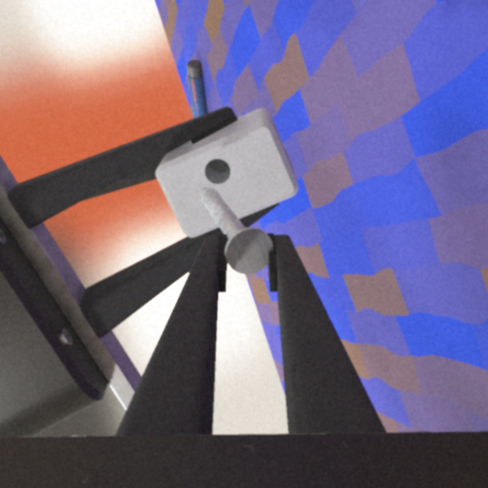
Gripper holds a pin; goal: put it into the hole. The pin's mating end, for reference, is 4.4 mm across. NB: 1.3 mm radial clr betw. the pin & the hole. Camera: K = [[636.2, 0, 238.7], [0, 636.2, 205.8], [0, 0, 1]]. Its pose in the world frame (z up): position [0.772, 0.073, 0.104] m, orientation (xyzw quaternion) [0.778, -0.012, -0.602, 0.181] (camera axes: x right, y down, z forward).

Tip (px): (203, 188)
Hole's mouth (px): (217, 171)
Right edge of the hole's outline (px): (230, 171)
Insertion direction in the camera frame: [0.01, -0.28, 0.96]
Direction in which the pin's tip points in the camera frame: [-0.28, -0.34, 0.90]
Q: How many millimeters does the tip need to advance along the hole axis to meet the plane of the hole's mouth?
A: Hard to tell from nearly end-on: probably 1 to 19 mm. A look from the side would settle it.
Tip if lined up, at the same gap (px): (215, 181)
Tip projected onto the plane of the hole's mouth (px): (206, 177)
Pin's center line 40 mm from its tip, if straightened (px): (189, 239)
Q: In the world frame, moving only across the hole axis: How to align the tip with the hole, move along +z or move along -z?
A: -z
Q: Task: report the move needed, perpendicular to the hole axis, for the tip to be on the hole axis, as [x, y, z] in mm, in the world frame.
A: [1.0, 0.9, -3.2]
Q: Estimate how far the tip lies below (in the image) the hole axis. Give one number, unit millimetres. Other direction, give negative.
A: +2
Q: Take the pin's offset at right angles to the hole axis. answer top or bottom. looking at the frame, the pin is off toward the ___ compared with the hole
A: bottom
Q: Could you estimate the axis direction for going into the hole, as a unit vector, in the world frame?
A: [-0.95, 0.00, -0.30]
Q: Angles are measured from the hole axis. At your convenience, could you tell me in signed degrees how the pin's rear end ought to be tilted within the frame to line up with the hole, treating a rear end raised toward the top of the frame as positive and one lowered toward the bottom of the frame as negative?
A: +4.1°
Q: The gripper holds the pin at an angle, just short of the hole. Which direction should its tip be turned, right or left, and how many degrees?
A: Right, 16.8 degrees
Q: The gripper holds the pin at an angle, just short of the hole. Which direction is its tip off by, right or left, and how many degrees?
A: Left, 16.8 degrees
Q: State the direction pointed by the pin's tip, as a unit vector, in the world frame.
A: [-0.99, 0.14, -0.03]
